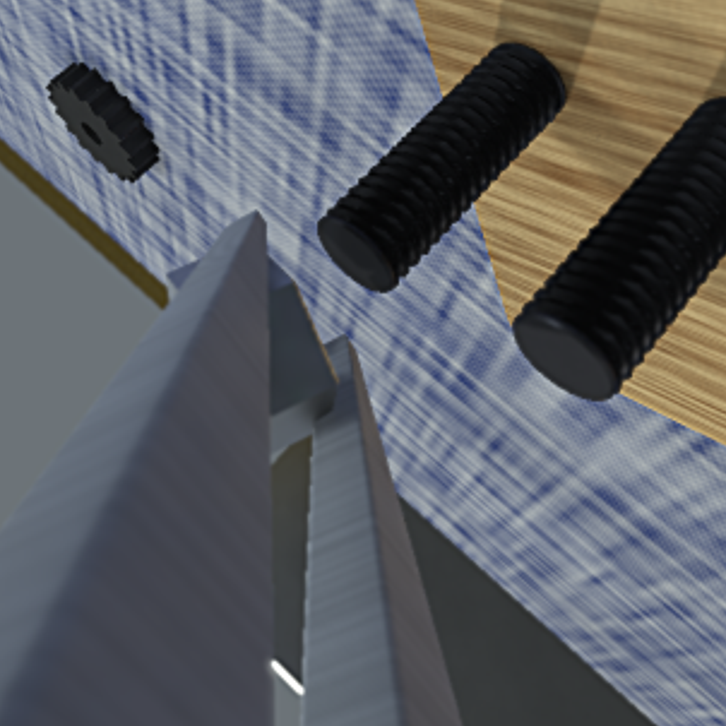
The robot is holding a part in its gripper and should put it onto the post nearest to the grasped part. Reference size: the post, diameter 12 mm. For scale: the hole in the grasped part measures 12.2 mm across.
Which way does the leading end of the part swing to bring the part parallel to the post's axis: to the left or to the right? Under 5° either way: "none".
left

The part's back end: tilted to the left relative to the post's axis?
yes

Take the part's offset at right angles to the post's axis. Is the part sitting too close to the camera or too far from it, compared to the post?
Too close

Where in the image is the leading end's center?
(292, 329)

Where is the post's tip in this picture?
(352, 257)

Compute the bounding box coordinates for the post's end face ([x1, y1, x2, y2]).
[315, 219, 391, 294]

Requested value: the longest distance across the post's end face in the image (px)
101

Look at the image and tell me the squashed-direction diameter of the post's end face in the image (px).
37

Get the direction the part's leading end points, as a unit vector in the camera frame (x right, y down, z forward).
[0.88, -0.39, 0.28]

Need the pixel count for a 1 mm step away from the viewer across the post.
3.2

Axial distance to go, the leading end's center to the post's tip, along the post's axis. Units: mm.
11.6 mm

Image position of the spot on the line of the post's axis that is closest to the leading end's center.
(283, 327)

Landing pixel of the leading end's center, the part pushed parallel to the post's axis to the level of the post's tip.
(362, 258)
